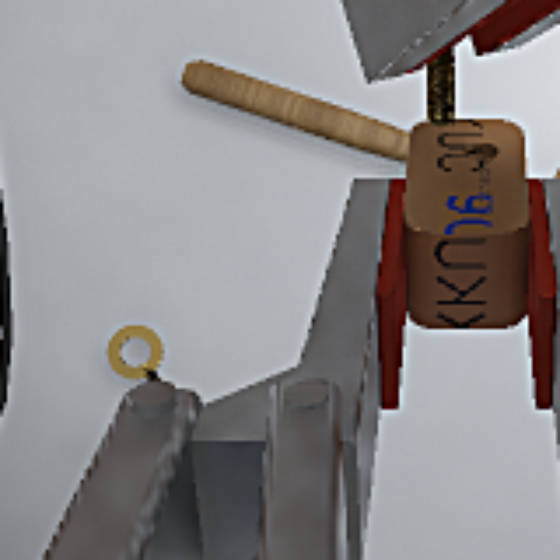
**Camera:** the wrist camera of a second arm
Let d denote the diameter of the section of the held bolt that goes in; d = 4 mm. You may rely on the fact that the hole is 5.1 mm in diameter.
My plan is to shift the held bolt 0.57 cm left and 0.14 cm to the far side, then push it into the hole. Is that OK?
No. That move goes the wrong way. Move the held bolt 0.57 cm right and 0.14 cm to the far side. Then slide it straight in.
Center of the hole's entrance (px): [481, 151]
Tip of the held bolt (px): [441, 120]
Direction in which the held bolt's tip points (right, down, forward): [0.00, 0.82, 0.57]
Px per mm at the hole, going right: 6.9
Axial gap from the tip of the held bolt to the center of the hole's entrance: 0.58 cm
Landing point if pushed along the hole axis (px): [441, 156]
